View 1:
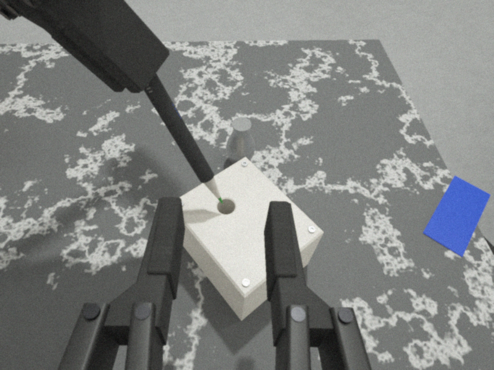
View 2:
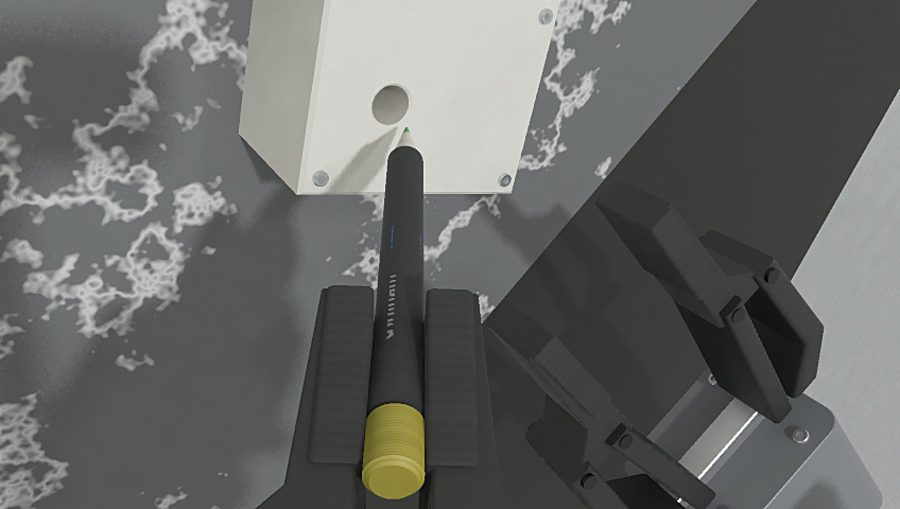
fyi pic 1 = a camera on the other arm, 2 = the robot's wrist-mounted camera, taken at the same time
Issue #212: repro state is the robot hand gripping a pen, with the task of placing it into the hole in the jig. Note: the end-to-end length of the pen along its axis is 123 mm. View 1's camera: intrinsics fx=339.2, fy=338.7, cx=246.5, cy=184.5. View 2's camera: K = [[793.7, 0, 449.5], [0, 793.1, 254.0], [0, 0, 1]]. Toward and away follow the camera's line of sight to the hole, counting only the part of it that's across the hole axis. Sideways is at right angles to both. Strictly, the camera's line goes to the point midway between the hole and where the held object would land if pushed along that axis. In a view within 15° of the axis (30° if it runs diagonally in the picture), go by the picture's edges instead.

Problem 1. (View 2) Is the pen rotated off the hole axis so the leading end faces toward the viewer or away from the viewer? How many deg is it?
Away, 22°
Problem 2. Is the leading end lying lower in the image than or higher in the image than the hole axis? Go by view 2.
Lower
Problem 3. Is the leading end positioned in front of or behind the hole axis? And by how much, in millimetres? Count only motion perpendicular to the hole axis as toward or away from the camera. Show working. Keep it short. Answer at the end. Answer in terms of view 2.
View 2: leading end at (406, 128), hole at (391, 106)
View 1: leading end at (222, 202), hole at (226, 206)
Let g be the gap along the axis, d the offset away from view 2's camera, and s the offset downward in view 2
s ≈ 2.7 mm
In view 2 it looks 6.6 mm out along the axis: 0.54 g + 0.84 d - 0.01 s = 6.6
In view 1 it looks 1.8 mm out along the axis: 0.51 g - 0.84 d - 0.16 s = 1.8
Solving: g = 8.4 mm, d = 2.5 mm
Final answer: Behind, 2.5 mm
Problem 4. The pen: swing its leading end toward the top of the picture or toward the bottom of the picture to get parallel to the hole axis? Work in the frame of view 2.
Down
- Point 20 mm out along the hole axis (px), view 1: (225, 188)
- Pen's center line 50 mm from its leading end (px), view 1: (181, 135)
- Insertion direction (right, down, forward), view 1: [-0.04, 0.57, 0.82]
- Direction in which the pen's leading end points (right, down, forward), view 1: [0.37, 0.72, 0.59]
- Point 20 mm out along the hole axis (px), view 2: (427, 129)
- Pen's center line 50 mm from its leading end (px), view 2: (403, 221)
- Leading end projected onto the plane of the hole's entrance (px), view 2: (392, 118)
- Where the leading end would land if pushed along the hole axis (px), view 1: (222, 210)
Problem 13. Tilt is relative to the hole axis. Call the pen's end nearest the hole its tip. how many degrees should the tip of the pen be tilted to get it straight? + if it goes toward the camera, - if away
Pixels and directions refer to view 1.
-18°
